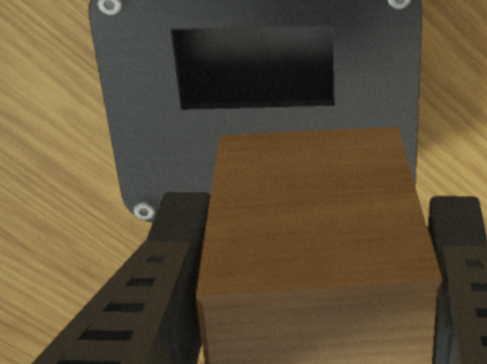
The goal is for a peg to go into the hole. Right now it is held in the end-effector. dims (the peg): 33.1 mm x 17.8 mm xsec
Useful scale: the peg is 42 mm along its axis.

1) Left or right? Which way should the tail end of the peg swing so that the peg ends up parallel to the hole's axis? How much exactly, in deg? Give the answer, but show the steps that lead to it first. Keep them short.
Leading end at (310, 167)
30 mm back along its center line: (318, 278)
If it were straight, that would be at (308, 281)
The difference has a component of 9.5 px right
At about 6.49 px/mm, that's 9.5 / 6.49 = 1.5 mm
Its tail end leans asin(1.5 / 30) = 3° that way, so its leading end points left
Final answer: left, 3°
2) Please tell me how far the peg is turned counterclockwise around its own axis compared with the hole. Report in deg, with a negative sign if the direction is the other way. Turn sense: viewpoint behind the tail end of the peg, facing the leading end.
-1
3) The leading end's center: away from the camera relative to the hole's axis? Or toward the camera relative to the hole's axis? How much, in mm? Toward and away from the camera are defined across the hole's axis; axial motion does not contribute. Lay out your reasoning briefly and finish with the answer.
Leading end at (310, 167), hole at (255, 68)
Gap along the axis ≈ 32.4 mm
Pushed straight in, it lands at (312, 86)
Its miss has a component of 13.0 px away from the camera
Scale that way ≈ 3.82 px/mm
Offset = 13.0 / 3.82 = 3.4 mm
Final answer: away, 3.4 mm
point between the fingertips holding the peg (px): (321, 233)
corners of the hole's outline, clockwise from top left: (170, 29), (333, 25), (334, 105), (180, 110)
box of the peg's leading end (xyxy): [225, 128, 392, 206]
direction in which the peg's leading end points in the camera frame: [-0.10, -0.42, 0.90]
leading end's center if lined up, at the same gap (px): (241, 147)
